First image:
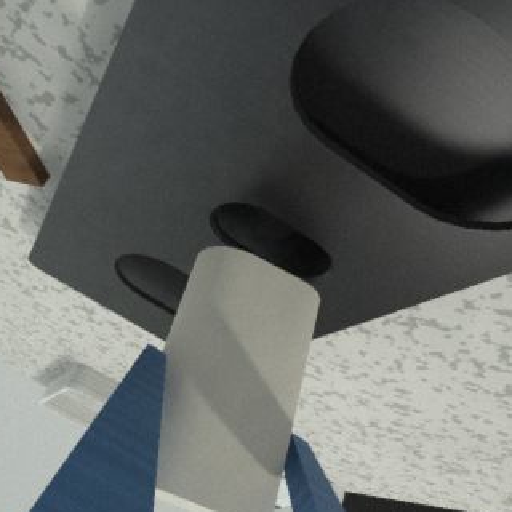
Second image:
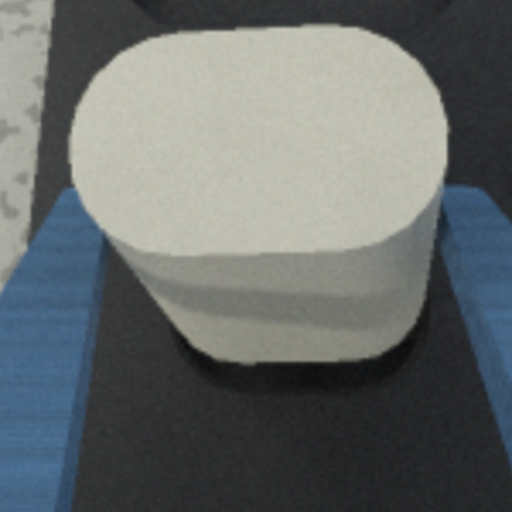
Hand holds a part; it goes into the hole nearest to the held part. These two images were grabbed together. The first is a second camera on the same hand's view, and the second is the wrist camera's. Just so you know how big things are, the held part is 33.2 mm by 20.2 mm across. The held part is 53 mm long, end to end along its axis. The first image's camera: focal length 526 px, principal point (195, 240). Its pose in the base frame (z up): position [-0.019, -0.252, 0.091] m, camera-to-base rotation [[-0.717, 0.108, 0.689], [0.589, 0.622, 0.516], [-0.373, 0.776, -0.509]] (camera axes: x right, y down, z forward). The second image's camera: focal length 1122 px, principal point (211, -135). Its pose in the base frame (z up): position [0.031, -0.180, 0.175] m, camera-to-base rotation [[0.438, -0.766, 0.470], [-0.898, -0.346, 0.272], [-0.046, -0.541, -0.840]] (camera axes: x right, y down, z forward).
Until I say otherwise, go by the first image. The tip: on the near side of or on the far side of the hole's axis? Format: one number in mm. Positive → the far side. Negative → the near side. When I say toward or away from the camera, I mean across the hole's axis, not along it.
1.2
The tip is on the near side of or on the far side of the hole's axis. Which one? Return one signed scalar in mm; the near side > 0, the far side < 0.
-1.2
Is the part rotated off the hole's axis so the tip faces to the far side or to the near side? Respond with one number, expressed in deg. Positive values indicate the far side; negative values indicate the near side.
-1.5
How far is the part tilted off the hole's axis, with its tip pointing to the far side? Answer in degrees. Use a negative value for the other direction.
-1.5
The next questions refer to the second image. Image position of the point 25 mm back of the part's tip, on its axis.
(279, 223)
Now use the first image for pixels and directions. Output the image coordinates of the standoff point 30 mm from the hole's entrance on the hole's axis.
(231, 346)
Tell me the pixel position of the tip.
(258, 281)
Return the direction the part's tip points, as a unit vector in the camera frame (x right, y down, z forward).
[0.31, -0.81, 0.50]
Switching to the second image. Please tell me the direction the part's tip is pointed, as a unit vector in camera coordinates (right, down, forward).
[0.12, 0.54, 0.83]
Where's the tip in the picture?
(293, 276)
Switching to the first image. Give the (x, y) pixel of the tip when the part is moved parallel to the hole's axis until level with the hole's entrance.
(270, 248)
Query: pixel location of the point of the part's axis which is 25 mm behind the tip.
(230, 374)
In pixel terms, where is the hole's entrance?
(270, 245)
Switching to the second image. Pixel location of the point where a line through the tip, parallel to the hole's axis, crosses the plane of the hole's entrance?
(292, 294)
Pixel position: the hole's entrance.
(297, 302)
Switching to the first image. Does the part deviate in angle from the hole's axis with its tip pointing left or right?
left
